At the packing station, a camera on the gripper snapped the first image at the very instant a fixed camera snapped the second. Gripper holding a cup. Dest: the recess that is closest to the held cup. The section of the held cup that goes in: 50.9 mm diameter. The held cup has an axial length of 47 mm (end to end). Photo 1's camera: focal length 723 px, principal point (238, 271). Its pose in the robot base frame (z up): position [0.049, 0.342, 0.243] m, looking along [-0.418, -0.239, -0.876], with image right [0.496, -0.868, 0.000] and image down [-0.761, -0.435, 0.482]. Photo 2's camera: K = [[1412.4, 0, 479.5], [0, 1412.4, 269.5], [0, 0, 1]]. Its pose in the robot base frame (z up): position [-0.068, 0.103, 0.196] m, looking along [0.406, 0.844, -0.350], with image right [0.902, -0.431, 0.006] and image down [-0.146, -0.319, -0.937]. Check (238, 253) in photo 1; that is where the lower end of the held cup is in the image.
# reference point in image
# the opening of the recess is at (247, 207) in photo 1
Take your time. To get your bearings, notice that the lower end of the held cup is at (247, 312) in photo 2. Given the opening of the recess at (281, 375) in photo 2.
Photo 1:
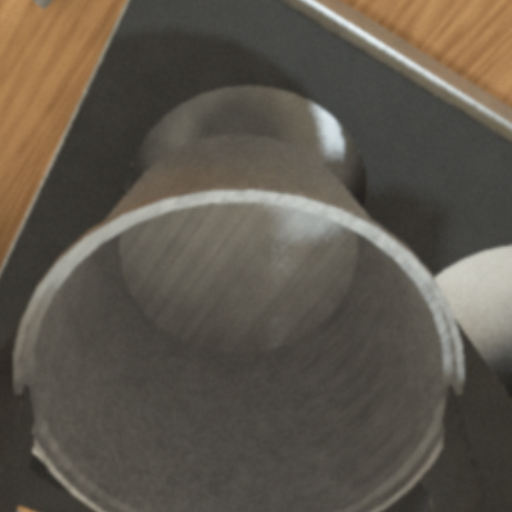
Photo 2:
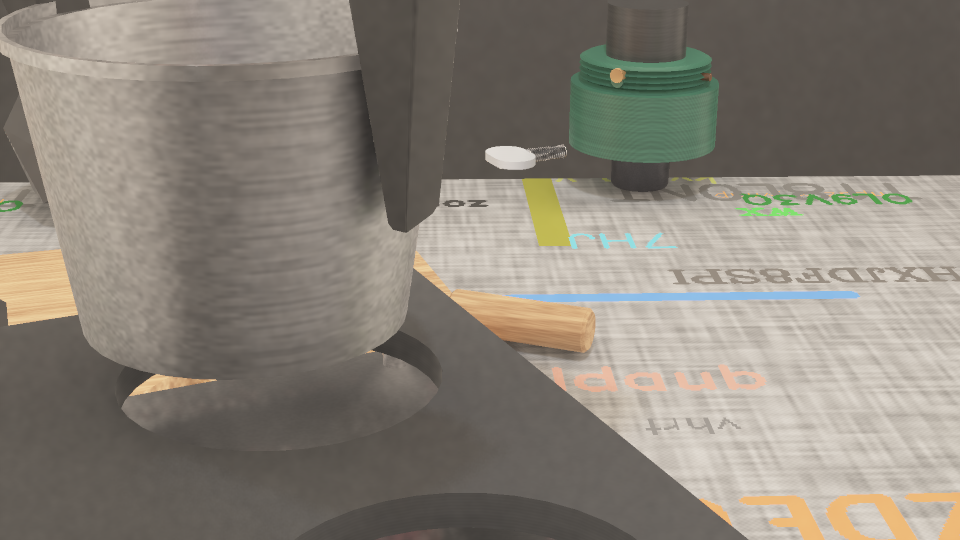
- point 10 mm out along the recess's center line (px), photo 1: (248, 226)
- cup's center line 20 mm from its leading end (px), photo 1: (238, 303)
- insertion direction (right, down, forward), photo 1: [0.00, -0.48, 0.88]
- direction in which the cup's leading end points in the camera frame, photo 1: [0.00, -0.48, 0.88]
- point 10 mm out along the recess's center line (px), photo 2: (278, 319)
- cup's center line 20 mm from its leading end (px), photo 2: (240, 192)
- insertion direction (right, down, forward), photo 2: [-0.01, 0.94, 0.35]
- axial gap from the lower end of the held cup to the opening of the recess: 12.3 mm
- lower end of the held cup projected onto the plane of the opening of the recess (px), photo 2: (251, 382)
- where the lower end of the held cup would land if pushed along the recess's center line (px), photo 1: (238, 227)

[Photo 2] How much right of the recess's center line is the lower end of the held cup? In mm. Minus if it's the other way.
-4.9

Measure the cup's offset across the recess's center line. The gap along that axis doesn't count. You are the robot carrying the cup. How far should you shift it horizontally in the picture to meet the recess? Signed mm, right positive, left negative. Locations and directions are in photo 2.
+4.9 mm

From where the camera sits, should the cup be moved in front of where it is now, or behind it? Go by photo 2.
behind

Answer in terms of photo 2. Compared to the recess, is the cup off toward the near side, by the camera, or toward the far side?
Toward the near side, 2.2 mm.
